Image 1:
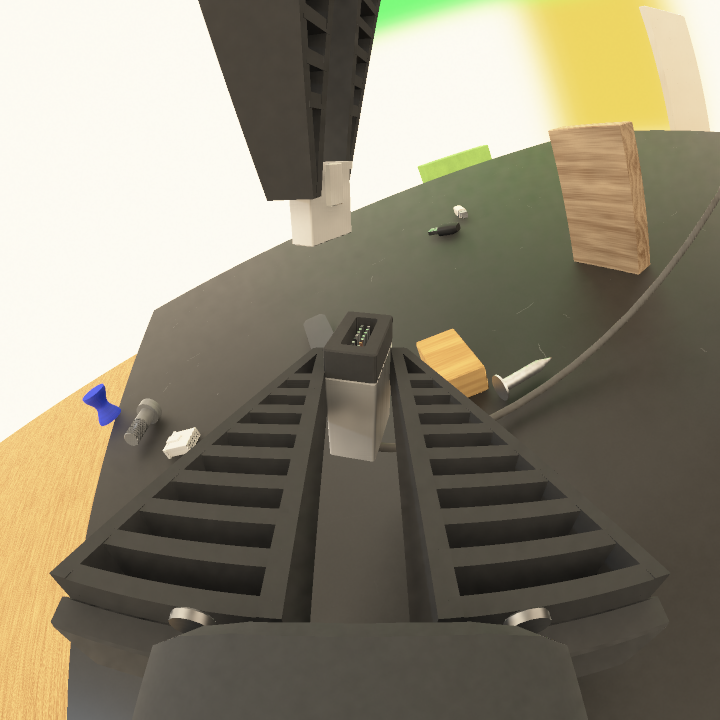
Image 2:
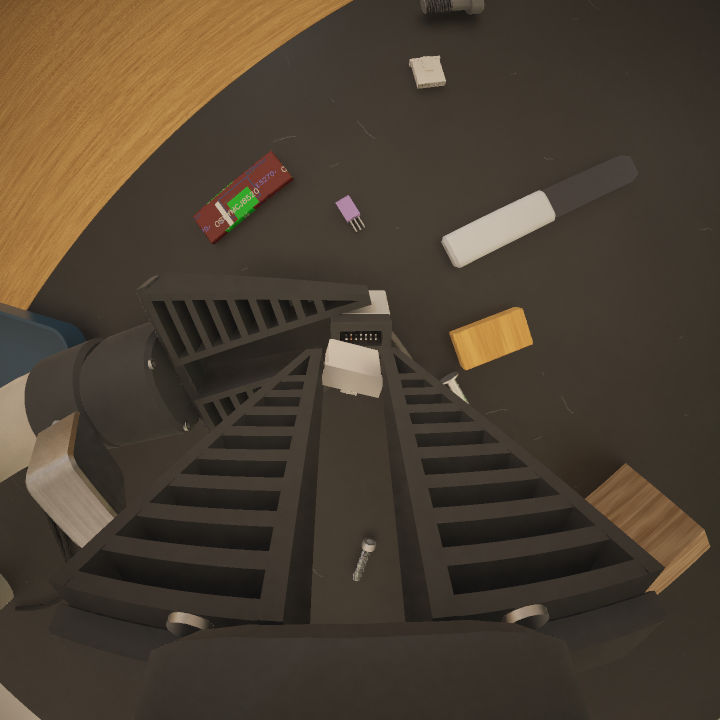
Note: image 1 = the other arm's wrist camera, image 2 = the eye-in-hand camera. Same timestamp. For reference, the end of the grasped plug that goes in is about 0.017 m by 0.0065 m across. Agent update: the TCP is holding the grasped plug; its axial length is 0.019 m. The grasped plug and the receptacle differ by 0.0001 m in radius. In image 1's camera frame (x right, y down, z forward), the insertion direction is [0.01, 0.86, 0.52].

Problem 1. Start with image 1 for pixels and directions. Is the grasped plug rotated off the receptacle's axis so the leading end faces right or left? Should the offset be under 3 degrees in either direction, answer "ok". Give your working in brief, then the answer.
Leading end at x=323, y=238
10 mm back along its center line: x=321, y=199
If it were straight, that would be at x=321, y=199
The difference has a component of 0.7 px left
At about 4.12 px/mm, that's 0.7 / 4.12 = 0.2 mm
Its tail end leans asin(0.2 / 10) = 1° that way, so its leading end points right
So: ok
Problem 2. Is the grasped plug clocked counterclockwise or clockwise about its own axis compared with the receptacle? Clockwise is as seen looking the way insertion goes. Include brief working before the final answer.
Across its leading end, its midline runs from x=313, y=237 to x=334, y=239
Matched to the receptacle, that would run from x=311, y=238 to x=335, y=238
So it's rolled about 17° clockwise
So: Clockwise
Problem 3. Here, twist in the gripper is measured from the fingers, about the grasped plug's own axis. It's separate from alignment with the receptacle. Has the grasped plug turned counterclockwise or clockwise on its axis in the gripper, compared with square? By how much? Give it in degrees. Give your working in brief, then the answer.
Across its leading end, its midline runs from x=313, y=237 to x=334, y=239
Square in the fingers, that would run from x=311, y=238 to x=335, y=238
So it's rolled about 17° clockwise
So: Clockwise, 17 degrees
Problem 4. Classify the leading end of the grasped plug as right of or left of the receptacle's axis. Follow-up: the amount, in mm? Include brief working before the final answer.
Leading end at x=323, y=238, receptacle at x=360, y=330
Gap along the axis ≈ 26.8 mm
Pushed straight in, it lands at x=327, y=333
Its miss has a component of 32.5 px left
Scale that way ≈ 3.61 px/mm
Offset = 32.5 / 3.61 = 9.0 mm
So: Left, 9.0 mm
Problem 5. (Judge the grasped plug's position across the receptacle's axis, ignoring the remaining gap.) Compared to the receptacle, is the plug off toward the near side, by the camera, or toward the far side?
Toward the near side, 0.9 mm.
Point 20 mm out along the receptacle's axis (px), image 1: x=359, y=261
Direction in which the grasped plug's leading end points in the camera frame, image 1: [0.03, 0.87, 0.50]
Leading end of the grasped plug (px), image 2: x=351, y=352
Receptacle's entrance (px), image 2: x=361, y=338
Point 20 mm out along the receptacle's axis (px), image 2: x=361, y=363
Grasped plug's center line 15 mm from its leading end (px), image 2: x=352, y=375
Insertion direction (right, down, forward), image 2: [-0.01, -0.50, 0.87]
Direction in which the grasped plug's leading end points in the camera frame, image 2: [-0.03, -0.48, 0.88]
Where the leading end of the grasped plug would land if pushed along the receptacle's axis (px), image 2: x=352, y=320
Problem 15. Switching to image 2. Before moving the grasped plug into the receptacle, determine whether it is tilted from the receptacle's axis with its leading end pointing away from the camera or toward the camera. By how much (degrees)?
Away, 1 degree
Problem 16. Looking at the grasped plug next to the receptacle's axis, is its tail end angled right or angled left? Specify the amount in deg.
Right, 1 degree
